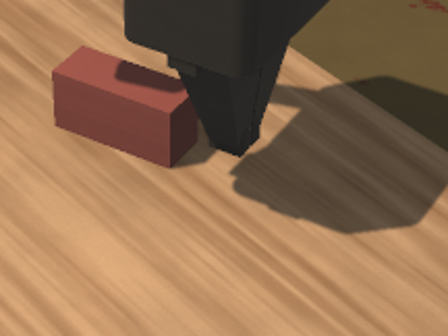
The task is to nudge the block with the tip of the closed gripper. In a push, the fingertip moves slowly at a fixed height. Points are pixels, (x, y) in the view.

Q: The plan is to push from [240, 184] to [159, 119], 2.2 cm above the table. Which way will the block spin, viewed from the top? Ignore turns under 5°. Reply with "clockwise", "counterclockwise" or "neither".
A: neither
